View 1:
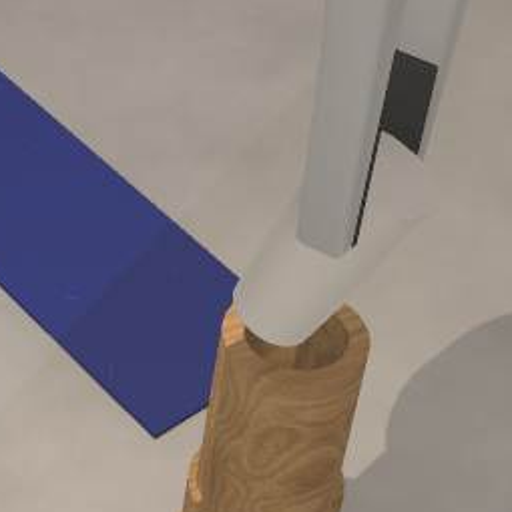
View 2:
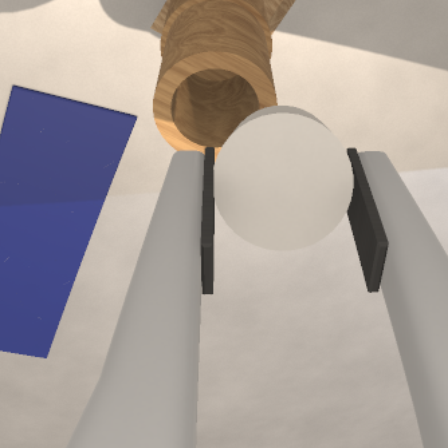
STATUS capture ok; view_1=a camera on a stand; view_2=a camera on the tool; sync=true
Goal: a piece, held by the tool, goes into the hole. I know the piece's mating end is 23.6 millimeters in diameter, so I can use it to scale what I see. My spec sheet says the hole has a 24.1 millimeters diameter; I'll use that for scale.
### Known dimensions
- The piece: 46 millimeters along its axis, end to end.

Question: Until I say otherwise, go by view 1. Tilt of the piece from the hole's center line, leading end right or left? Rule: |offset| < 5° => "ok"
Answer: Left
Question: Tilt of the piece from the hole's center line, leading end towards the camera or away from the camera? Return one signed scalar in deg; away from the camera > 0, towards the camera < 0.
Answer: 3
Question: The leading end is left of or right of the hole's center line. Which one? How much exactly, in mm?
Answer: 6.3 mm left
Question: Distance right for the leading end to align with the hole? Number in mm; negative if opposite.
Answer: 6.3
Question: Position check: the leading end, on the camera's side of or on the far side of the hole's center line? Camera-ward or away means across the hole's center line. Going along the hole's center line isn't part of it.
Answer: Camera's side
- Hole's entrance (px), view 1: [296, 334]
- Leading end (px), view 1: [272, 310]
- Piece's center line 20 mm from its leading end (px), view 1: [319, 252]
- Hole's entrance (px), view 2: [215, 109]
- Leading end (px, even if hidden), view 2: [280, 144]
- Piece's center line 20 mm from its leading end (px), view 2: [281, 158]
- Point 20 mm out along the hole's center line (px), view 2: [214, 146]
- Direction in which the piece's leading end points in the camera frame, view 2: [0.08, -0.22, 0.97]
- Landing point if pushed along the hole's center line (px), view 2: [275, 111]
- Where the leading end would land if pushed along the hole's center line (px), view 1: [260, 373]
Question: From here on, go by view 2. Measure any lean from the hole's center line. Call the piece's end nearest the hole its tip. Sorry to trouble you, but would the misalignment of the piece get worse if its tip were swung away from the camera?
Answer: Yes
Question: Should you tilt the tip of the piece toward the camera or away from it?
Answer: toward
